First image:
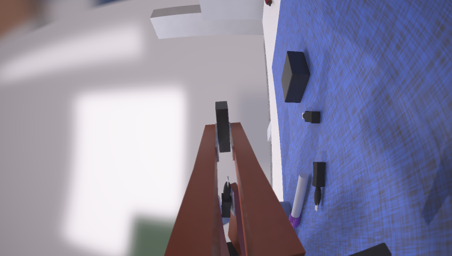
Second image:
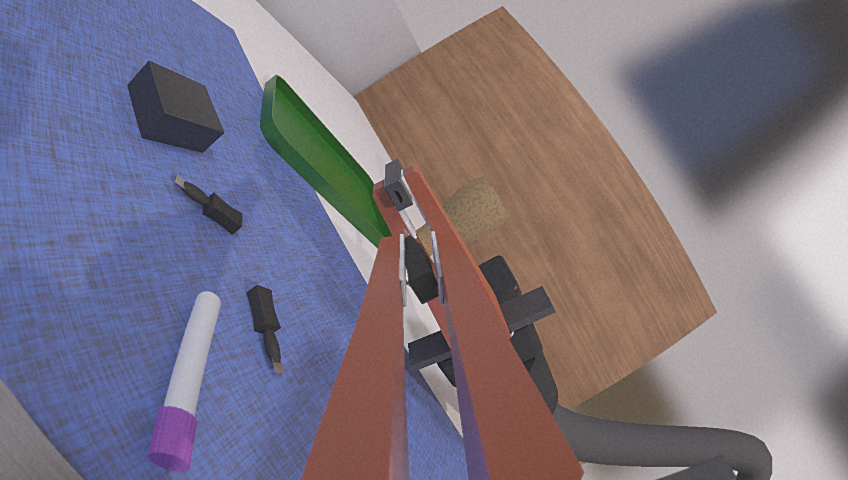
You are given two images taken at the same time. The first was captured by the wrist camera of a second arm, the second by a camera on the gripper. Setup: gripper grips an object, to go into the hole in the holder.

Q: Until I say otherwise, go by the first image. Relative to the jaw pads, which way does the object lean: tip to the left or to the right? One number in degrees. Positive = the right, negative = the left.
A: 7
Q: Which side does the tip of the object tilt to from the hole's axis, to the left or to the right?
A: right
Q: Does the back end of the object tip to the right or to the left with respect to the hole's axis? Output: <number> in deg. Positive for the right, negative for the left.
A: -6
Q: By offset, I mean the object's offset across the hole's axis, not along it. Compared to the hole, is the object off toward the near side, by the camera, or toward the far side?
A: Toward the near side, 7.6 mm.
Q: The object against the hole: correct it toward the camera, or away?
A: away
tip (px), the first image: (228, 178)
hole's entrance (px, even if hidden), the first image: (224, 147)
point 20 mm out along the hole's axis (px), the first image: (226, 169)
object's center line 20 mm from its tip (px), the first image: (226, 197)
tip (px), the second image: (407, 234)
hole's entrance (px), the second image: (398, 196)
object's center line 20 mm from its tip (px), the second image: (415, 257)
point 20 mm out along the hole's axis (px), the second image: (400, 216)
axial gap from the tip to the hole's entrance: 22.1 mm
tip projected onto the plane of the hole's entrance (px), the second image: (405, 210)
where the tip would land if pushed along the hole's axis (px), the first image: (226, 153)
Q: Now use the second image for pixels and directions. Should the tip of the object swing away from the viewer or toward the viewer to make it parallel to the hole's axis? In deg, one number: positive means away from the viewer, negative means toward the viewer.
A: -3
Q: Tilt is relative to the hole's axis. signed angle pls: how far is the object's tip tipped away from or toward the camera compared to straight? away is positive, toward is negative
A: +3°
